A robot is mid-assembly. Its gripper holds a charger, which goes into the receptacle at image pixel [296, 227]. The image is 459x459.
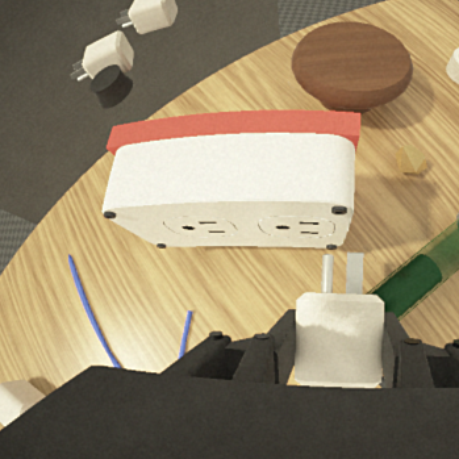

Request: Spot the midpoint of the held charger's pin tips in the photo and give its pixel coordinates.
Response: (342, 255)
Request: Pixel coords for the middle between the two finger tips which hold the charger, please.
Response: (340, 330)
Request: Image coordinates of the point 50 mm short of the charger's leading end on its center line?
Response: (338, 377)
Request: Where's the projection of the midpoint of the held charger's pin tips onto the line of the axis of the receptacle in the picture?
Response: (295, 252)
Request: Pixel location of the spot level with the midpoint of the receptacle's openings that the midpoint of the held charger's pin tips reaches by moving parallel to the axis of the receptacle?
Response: (343, 231)
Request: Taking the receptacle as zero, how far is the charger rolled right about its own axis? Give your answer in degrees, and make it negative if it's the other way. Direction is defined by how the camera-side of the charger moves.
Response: -5
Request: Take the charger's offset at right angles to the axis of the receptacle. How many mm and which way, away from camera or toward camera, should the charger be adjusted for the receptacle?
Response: 3 mm toward the camera.
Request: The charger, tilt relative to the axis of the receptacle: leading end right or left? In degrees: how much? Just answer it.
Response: Right, 1°
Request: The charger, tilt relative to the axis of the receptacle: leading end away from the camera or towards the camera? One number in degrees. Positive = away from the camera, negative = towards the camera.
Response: -2
